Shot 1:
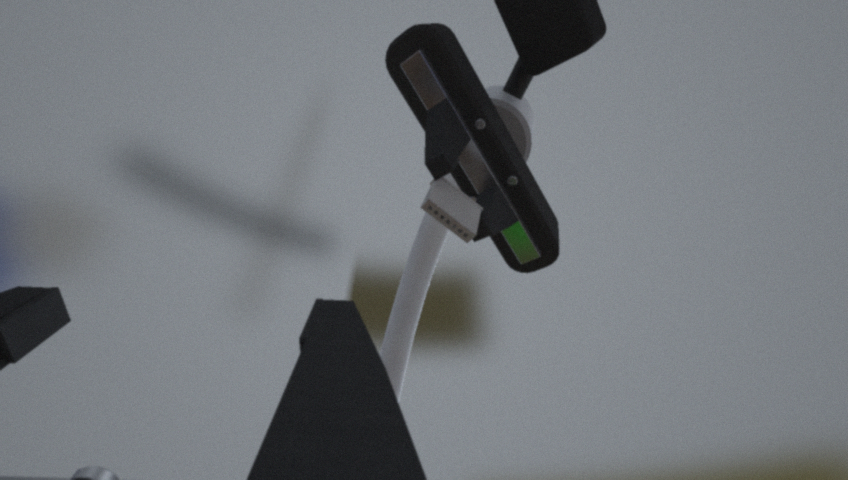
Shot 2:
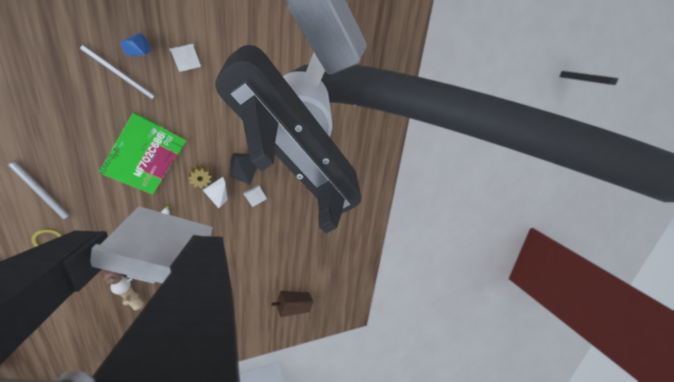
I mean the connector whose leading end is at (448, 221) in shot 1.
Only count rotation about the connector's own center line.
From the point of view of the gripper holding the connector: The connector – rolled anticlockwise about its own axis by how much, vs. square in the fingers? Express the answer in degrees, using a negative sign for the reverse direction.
-19
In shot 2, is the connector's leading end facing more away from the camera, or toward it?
Away
